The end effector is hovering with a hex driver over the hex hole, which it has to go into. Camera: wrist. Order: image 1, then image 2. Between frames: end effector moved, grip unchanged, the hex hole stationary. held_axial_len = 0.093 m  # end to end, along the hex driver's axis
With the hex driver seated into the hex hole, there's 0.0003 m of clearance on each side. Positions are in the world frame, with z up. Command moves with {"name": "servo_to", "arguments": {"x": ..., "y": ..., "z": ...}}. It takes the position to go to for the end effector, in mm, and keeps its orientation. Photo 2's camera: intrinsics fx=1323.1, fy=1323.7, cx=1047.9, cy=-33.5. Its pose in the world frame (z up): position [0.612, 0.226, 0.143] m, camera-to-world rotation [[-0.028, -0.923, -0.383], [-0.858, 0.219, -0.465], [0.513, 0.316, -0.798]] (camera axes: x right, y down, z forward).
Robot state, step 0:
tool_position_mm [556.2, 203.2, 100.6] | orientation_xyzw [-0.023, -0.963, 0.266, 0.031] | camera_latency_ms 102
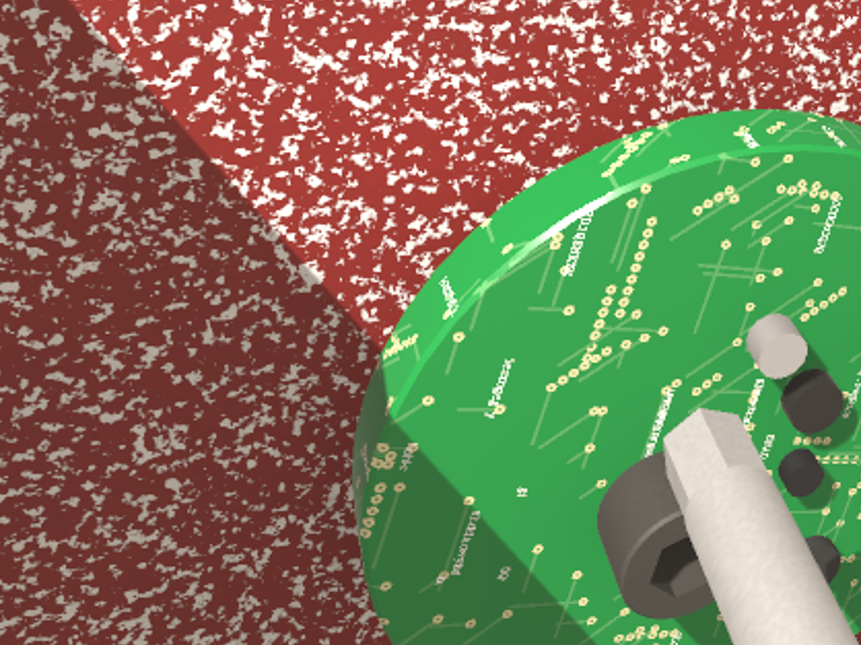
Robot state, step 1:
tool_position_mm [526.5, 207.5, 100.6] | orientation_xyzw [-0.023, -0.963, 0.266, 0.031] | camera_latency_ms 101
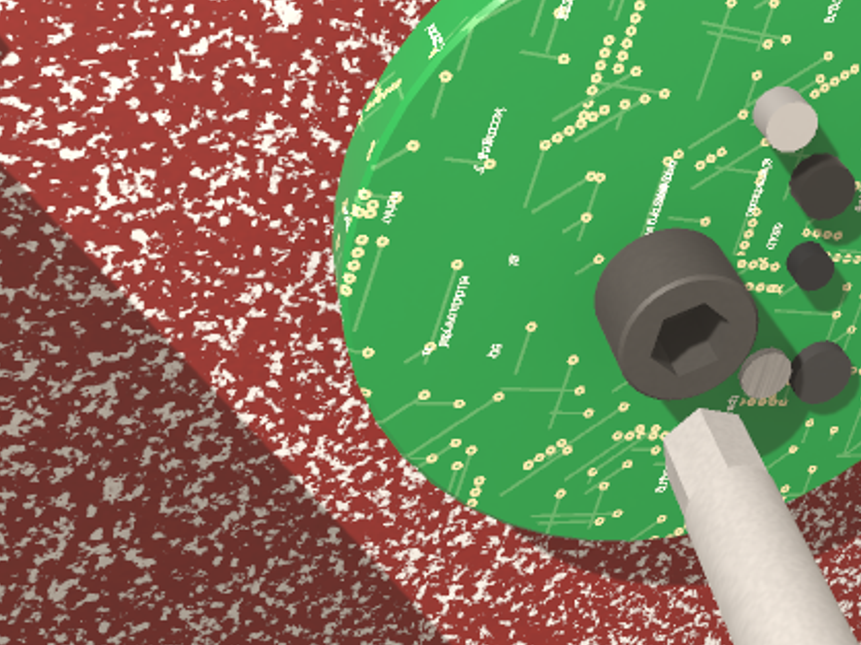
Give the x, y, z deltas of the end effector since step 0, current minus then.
[-29.7, 4.3, 0.0]
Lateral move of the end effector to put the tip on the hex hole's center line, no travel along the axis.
{"name": "servo_to", "arguments": {"x": 524.8, "y": 203.3, "z": 100.6}}
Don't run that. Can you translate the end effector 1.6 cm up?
{"name": "servo_to", "arguments": {"x": 526.5, "y": 207.5, "z": 116.6}}
